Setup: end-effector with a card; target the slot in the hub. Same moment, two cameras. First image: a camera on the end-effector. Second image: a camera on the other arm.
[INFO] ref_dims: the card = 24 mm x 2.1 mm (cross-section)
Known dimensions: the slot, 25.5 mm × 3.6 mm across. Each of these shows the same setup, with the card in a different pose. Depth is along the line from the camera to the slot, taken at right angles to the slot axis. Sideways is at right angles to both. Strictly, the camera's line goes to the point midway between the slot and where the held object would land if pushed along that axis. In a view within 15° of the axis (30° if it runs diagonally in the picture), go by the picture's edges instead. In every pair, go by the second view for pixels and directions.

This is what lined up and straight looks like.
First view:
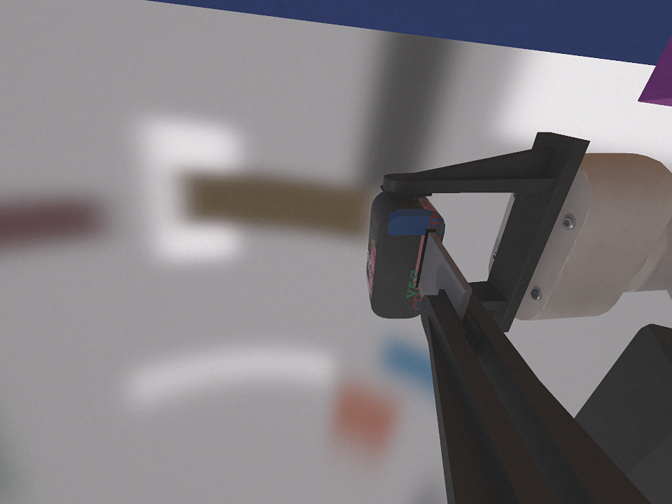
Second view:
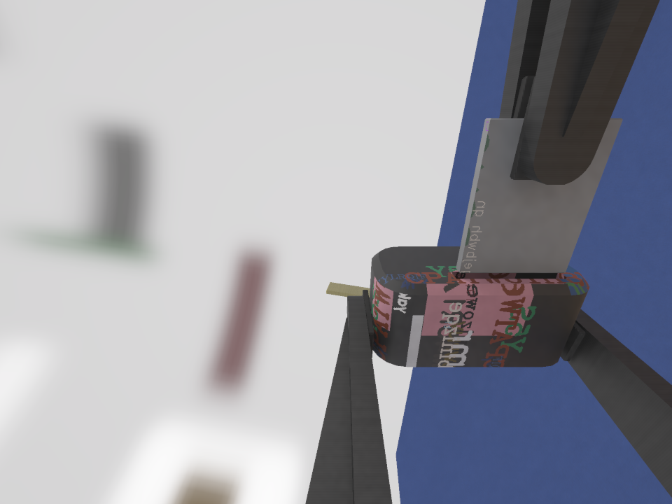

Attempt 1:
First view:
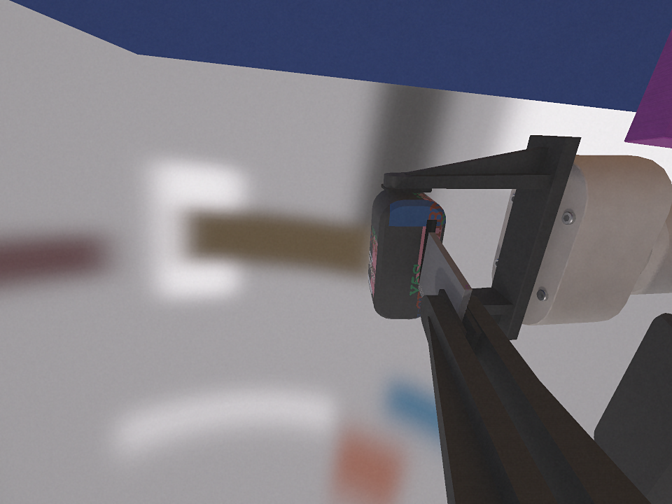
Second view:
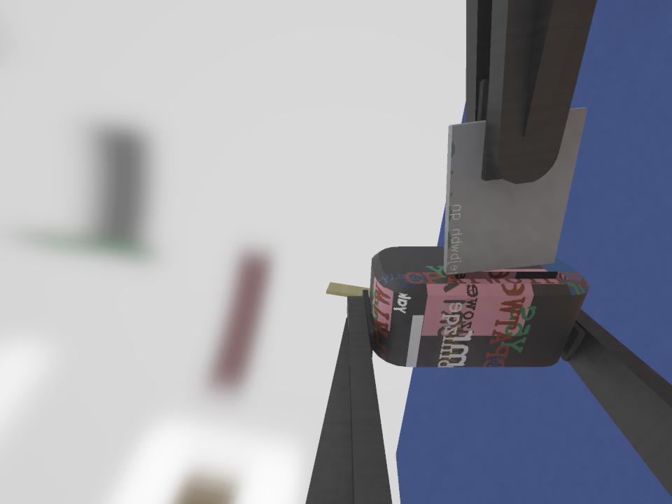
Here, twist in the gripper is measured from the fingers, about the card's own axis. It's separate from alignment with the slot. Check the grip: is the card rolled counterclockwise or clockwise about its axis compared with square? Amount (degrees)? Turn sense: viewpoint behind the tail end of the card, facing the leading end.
0 degrees
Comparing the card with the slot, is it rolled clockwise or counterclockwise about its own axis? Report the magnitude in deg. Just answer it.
0 degrees
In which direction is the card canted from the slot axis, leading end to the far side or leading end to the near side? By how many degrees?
4 degrees to the far side
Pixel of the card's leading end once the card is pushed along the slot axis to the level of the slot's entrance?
(495, 273)

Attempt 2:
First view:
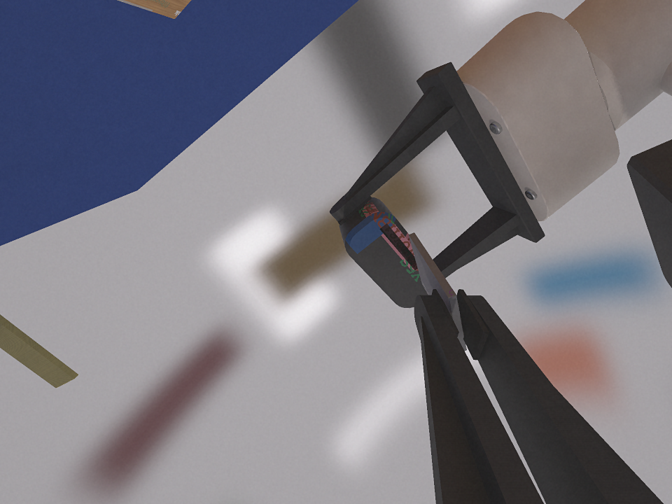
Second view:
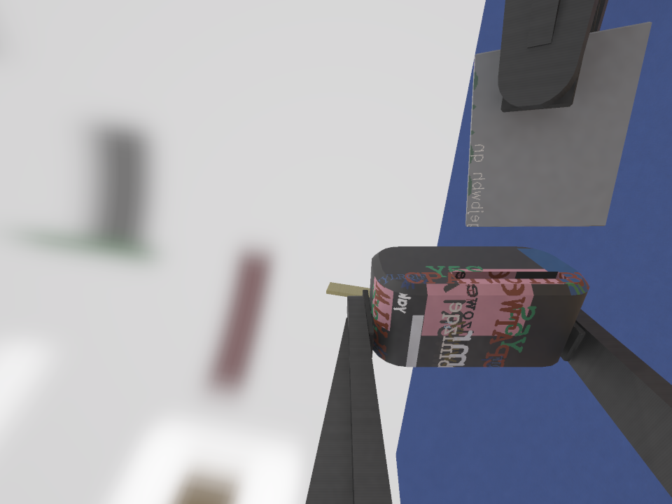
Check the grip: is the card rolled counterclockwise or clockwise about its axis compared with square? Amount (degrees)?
22 degrees counterclockwise
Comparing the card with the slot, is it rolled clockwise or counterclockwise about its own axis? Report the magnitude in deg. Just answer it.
19 degrees clockwise
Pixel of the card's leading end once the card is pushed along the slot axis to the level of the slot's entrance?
(513, 280)

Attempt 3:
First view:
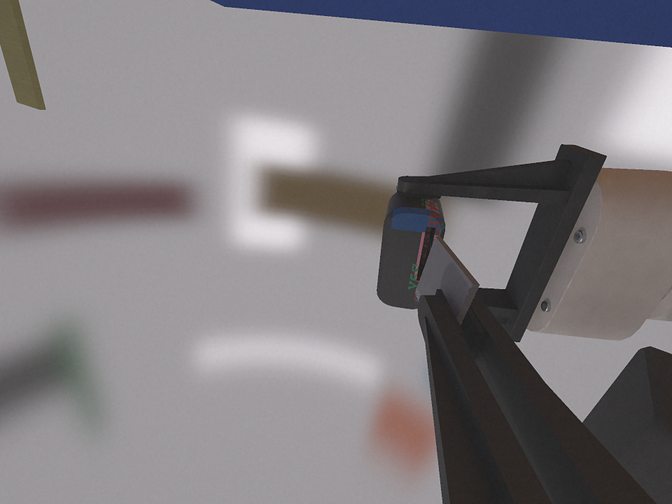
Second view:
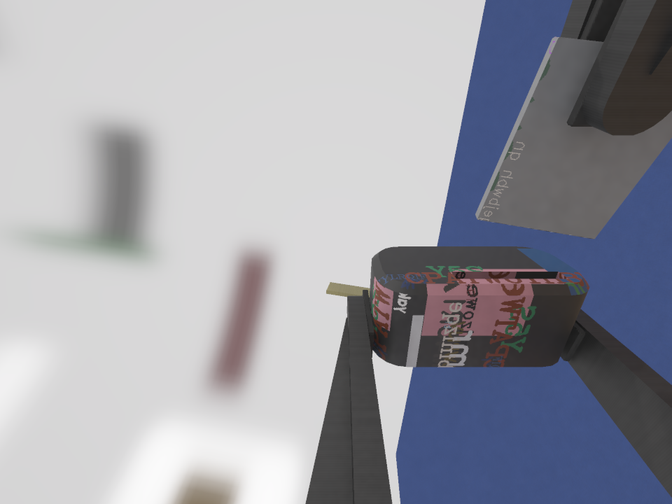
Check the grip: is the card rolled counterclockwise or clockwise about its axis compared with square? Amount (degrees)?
10 degrees clockwise
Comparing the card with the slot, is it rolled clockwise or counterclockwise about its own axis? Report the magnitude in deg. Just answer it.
9 degrees clockwise
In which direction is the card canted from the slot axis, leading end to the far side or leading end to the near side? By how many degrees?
7 degrees to the far side
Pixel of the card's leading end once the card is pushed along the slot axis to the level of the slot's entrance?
(518, 275)

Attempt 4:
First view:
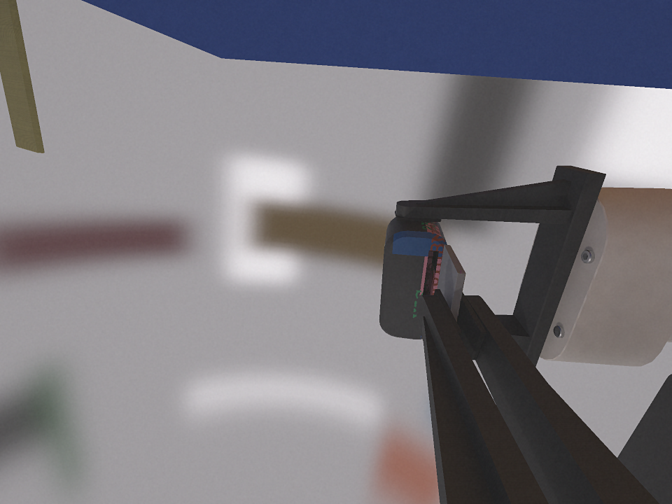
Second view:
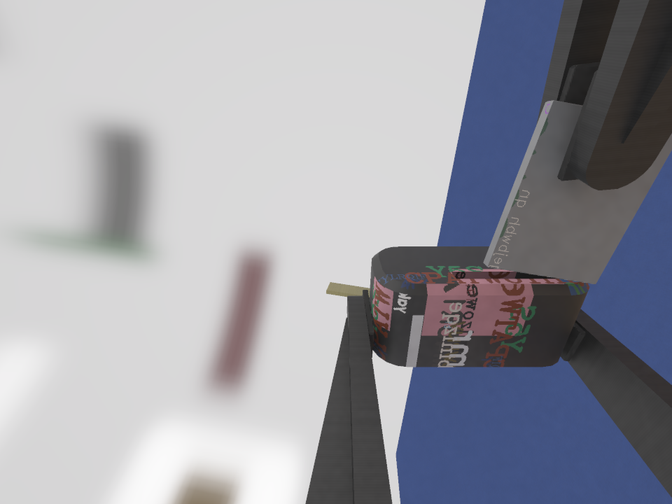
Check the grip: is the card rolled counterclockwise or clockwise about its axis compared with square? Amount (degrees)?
3 degrees clockwise
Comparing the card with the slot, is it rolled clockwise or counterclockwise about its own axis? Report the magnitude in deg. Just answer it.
2 degrees clockwise
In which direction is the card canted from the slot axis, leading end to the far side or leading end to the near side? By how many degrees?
7 degrees to the near side
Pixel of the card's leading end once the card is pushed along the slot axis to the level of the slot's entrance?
(535, 283)
